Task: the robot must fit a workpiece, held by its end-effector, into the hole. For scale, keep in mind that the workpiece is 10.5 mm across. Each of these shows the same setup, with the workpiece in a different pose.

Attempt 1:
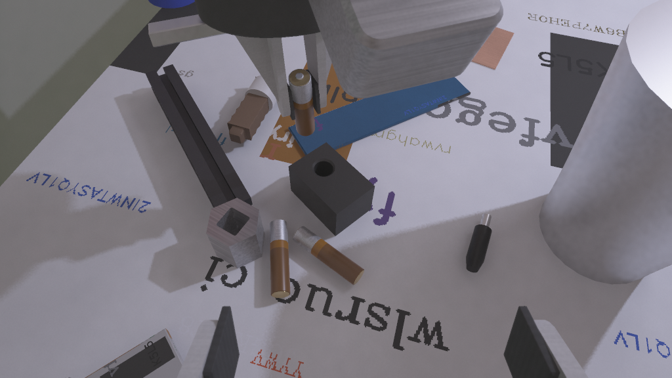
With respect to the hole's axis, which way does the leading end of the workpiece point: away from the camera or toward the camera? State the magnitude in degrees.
Away, 10.8 degrees

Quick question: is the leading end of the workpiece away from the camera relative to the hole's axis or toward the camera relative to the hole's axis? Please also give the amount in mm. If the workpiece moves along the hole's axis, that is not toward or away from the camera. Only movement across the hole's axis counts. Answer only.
Away, 8.9 mm

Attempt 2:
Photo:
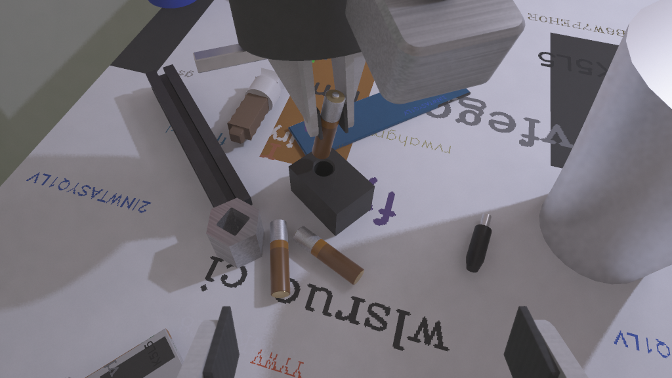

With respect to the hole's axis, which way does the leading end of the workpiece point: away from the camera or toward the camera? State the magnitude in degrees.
Toward, 1.0 degrees

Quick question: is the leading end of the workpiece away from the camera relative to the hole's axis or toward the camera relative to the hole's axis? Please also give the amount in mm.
Away, 4.7 mm

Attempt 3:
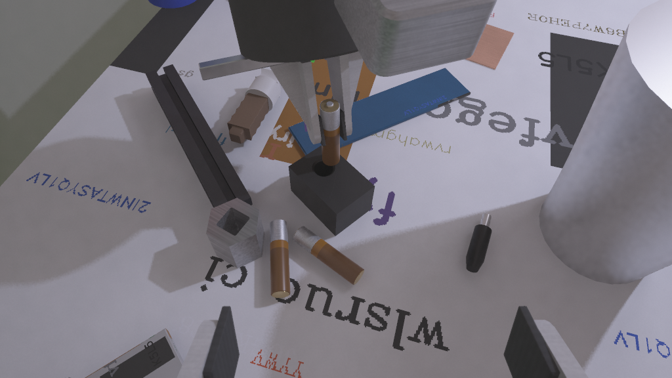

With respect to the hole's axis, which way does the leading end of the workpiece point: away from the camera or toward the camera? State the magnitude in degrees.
Toward, 0.7 degrees

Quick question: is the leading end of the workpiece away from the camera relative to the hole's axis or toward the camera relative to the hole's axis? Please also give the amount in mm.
Away, 6.0 mm

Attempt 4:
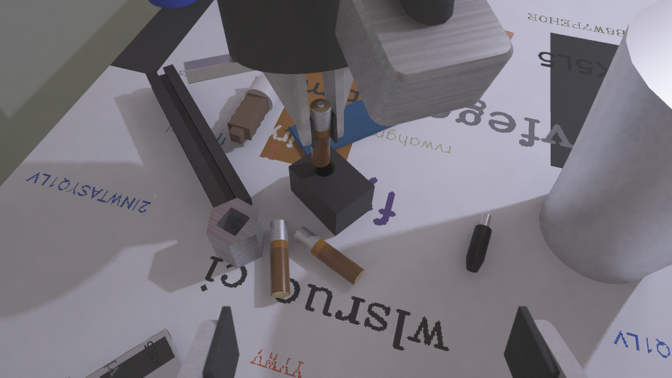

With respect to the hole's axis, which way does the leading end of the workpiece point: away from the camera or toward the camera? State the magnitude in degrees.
Toward, 0.4 degrees

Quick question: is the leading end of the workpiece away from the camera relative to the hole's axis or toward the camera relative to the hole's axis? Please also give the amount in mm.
Away, 1.0 mm

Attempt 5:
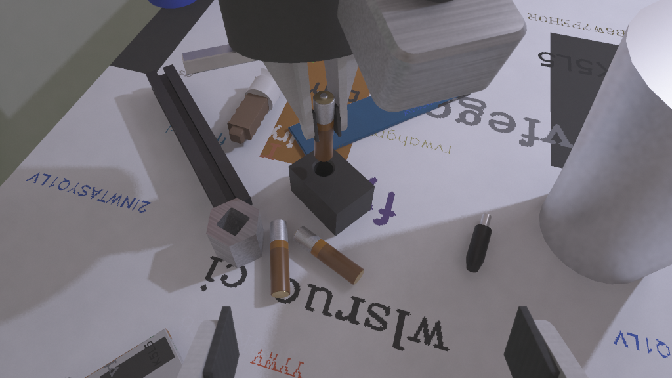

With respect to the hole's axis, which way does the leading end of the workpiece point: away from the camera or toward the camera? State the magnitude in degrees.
0.0 degrees

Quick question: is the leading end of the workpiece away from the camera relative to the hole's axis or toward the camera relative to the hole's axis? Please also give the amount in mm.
0.0 mm

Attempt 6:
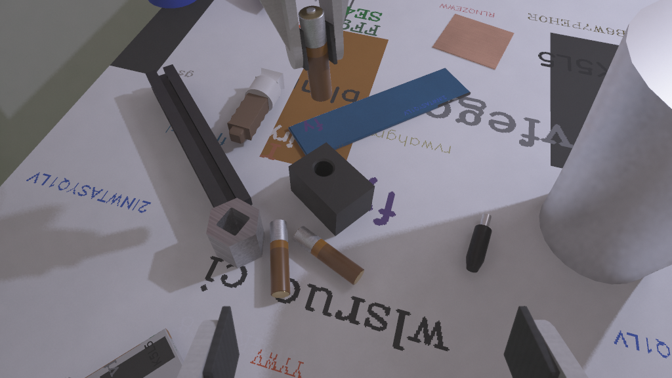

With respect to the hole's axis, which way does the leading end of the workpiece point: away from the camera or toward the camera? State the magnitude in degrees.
Toward, 1.6 degrees

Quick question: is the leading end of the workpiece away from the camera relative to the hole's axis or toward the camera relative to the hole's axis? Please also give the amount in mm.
Away, 3.4 mm

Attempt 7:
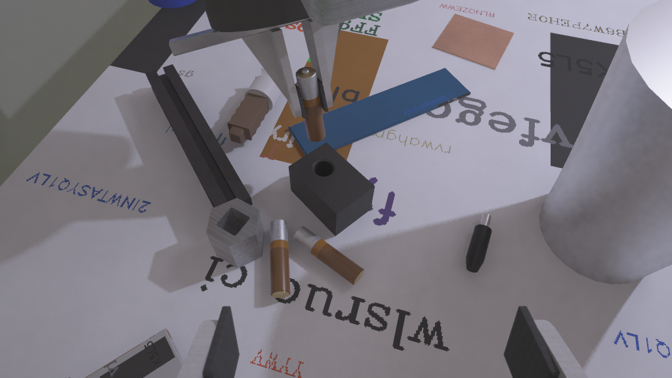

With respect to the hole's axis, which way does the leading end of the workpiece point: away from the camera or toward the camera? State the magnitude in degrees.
Toward, 6.1 degrees

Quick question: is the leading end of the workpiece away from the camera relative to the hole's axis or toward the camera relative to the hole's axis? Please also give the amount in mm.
Away, 13.9 mm

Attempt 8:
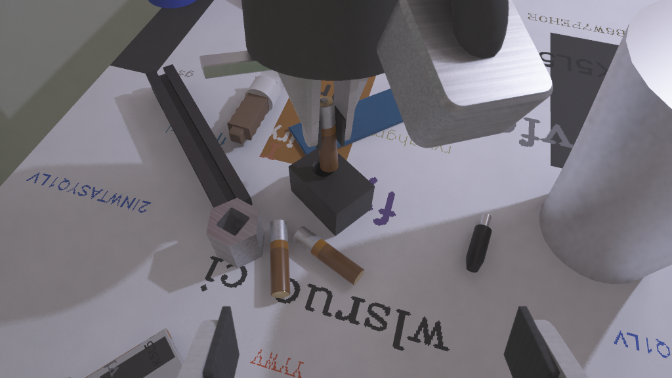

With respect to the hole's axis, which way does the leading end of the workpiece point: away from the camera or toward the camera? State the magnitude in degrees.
Toward, 12.0 degrees

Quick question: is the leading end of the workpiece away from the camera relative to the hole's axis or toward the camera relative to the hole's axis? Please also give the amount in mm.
Toward, 2.2 mm
